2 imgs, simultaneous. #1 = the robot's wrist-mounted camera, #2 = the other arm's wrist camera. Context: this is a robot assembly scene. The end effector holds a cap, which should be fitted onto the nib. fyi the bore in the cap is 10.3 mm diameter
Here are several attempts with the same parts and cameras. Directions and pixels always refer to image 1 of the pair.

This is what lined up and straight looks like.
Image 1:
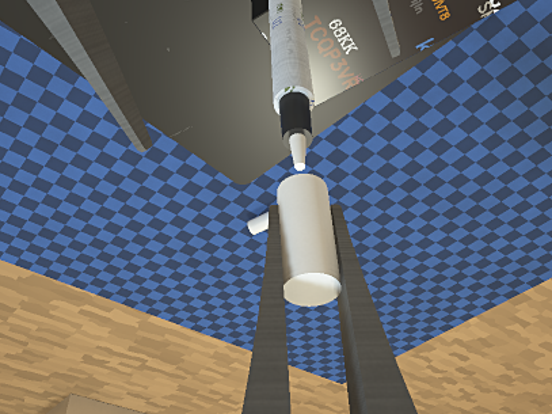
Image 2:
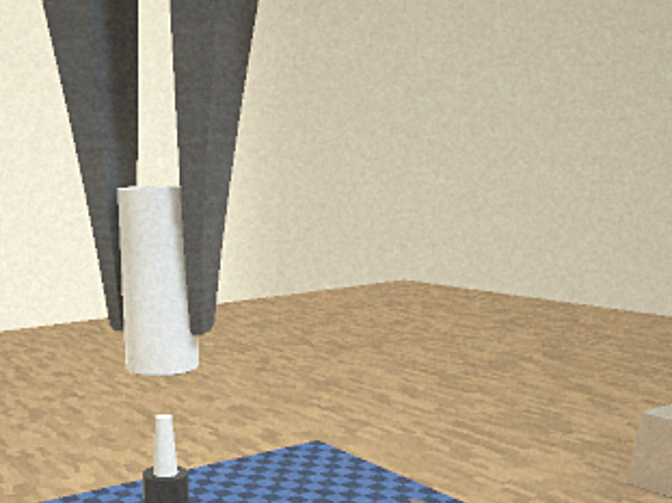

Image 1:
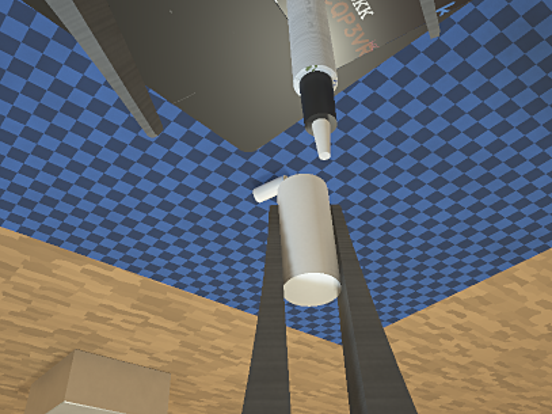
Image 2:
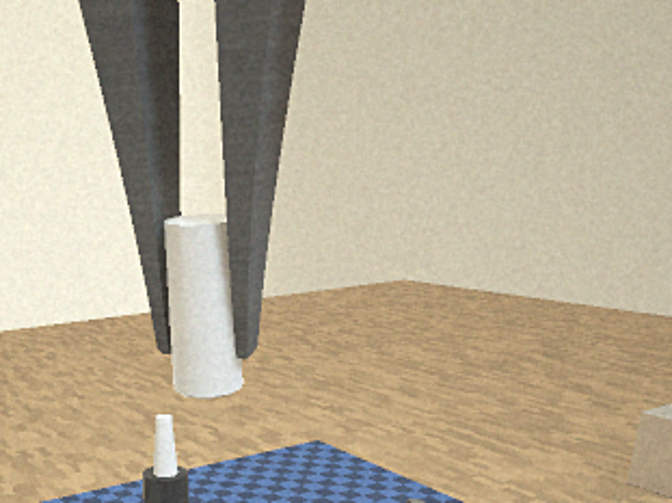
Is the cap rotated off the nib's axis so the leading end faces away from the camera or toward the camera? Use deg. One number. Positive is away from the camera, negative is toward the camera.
+4

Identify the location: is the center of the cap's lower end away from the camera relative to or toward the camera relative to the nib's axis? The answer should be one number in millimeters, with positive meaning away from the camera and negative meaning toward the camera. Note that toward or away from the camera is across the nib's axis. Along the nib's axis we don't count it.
+8.3

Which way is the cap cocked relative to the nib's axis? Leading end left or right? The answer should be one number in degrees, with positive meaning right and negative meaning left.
-1

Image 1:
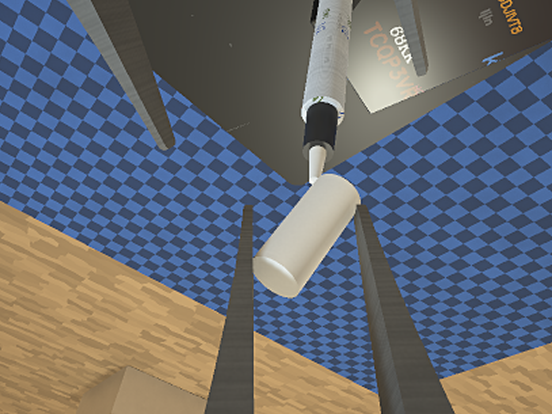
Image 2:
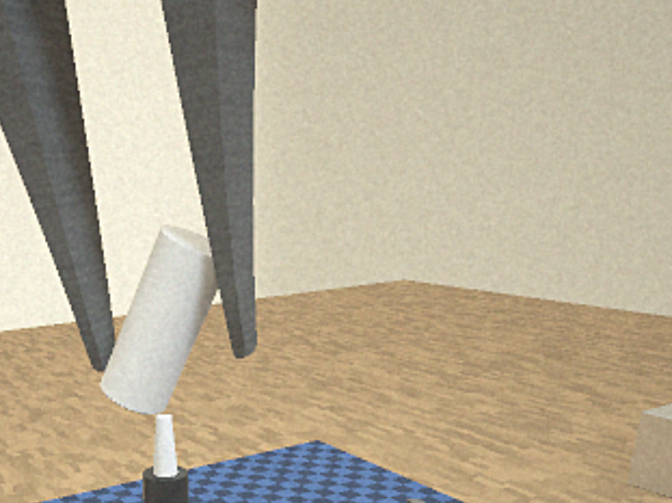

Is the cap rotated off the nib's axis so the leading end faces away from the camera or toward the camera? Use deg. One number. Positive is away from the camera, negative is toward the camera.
-1

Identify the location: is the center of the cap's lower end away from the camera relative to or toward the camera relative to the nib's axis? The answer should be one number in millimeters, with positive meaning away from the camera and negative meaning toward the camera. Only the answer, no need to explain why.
+0.5

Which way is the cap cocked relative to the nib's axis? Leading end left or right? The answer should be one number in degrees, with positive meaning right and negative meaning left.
+25

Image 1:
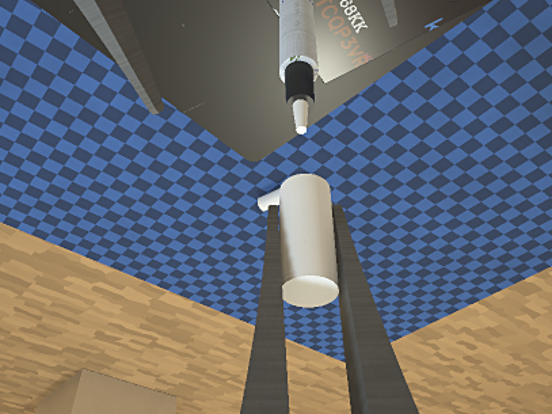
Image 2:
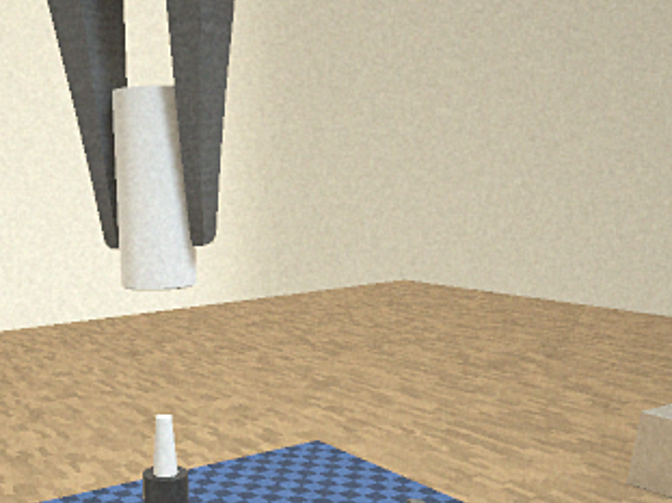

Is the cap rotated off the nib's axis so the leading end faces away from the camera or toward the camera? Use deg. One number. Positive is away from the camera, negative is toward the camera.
0

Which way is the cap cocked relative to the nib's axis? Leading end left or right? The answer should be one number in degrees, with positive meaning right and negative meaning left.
0

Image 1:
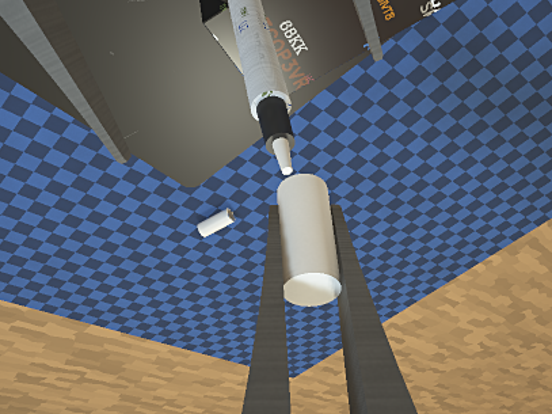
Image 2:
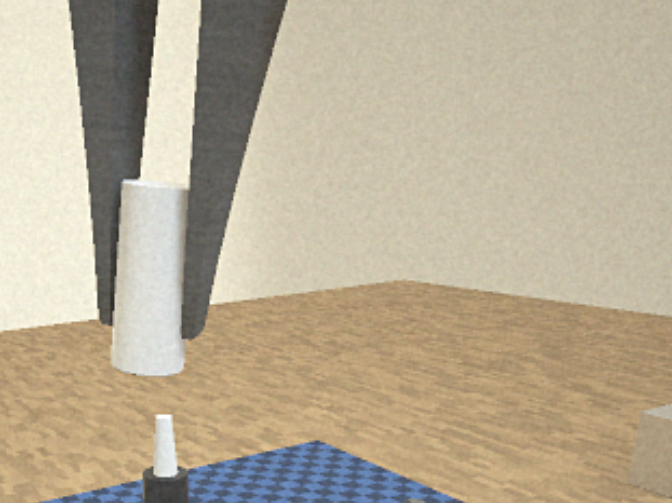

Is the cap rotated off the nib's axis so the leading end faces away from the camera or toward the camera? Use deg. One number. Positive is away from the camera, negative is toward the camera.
+2

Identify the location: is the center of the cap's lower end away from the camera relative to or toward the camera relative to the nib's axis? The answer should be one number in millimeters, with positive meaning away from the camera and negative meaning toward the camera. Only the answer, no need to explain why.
-1.4

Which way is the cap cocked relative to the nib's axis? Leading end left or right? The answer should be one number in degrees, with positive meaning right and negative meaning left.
+7
